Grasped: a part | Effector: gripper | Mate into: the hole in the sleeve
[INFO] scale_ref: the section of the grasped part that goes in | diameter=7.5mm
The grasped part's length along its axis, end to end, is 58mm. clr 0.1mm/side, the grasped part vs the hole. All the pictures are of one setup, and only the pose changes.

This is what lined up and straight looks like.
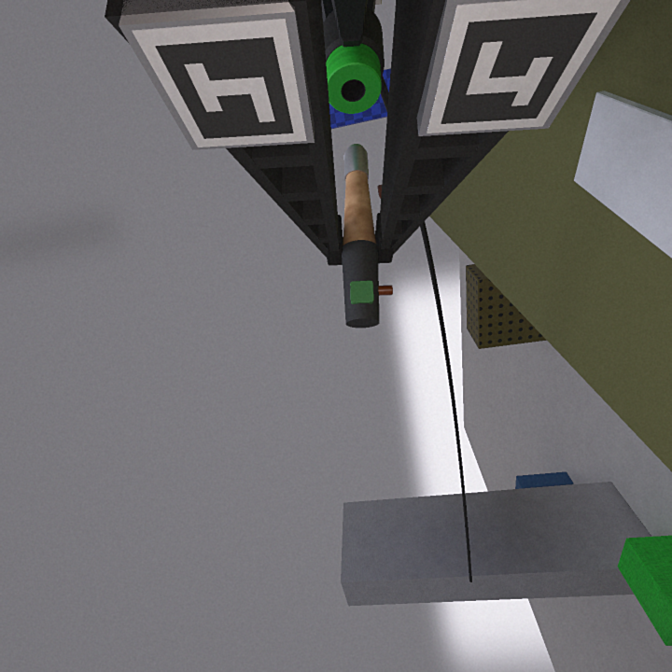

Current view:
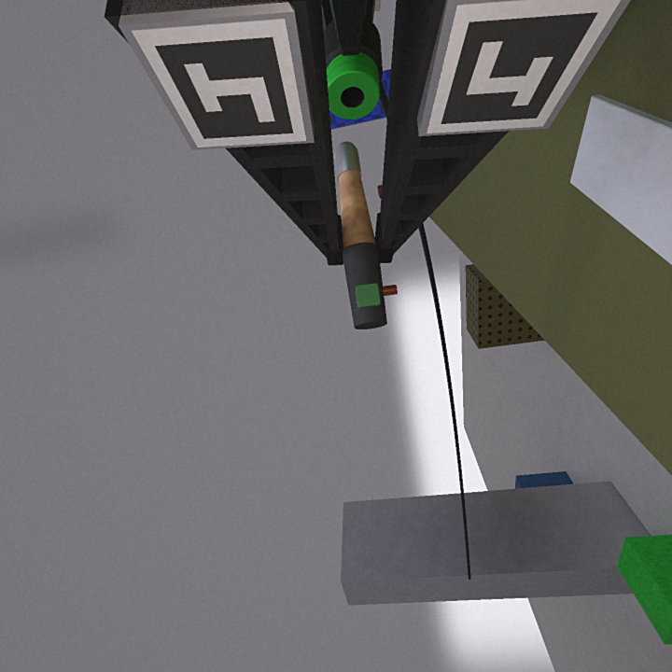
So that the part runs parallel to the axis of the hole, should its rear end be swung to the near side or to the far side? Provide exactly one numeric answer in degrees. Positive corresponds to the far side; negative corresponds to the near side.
-4
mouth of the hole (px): [352, 97]
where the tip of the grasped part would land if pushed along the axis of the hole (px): [343, 82]
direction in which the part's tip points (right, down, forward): [-0.12, -0.97, 0.19]

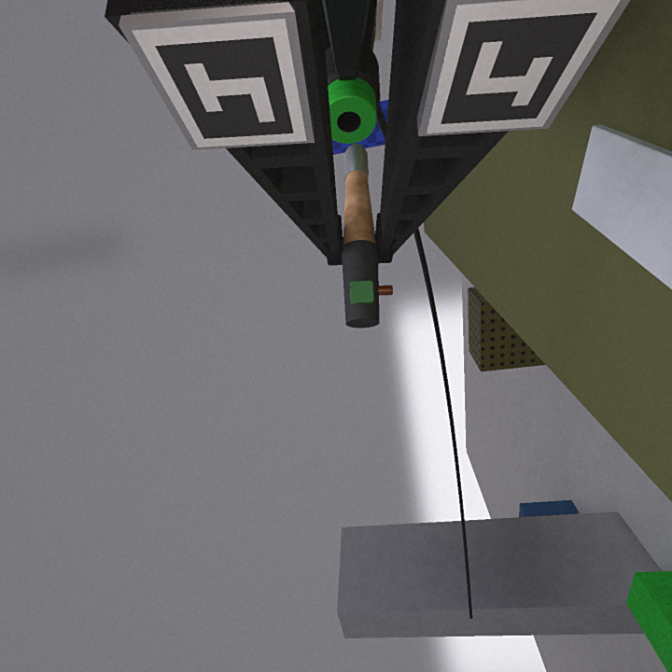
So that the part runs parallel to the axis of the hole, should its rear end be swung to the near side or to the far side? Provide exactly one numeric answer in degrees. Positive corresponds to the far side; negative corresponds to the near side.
-3
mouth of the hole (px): [349, 122]
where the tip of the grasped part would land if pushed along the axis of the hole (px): [354, 113]
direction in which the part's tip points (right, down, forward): [-0.02, -0.97, 0.25]

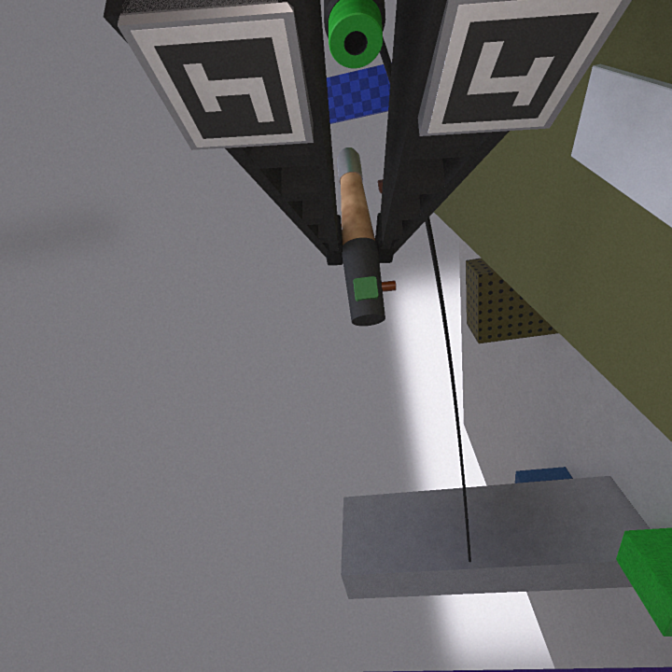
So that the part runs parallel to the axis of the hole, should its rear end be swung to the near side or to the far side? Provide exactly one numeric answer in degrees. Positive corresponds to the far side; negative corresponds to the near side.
3
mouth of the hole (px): [355, 43]
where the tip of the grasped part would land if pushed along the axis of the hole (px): [344, 48]
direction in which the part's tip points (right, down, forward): [-0.09, -0.95, 0.30]

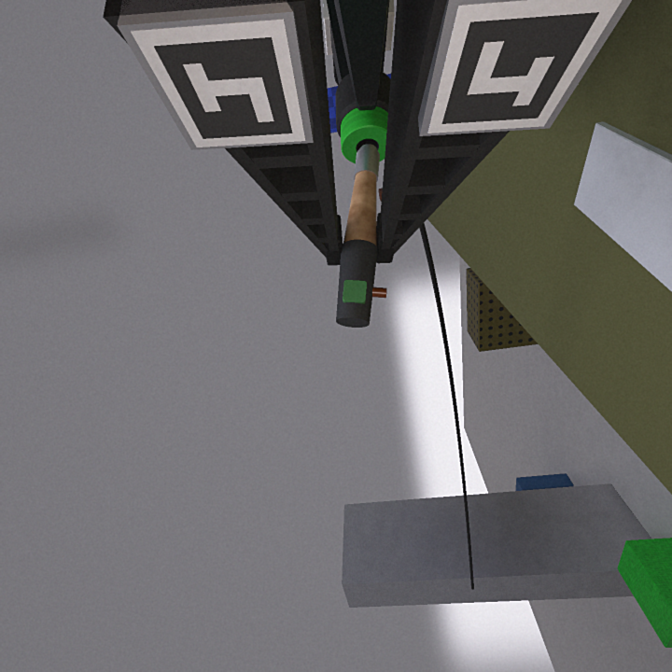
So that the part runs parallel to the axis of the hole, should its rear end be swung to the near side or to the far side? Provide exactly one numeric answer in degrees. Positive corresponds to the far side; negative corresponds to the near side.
1
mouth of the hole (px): [367, 147]
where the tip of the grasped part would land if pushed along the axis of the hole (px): [367, 121]
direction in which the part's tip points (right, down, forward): [0.10, -0.96, 0.25]
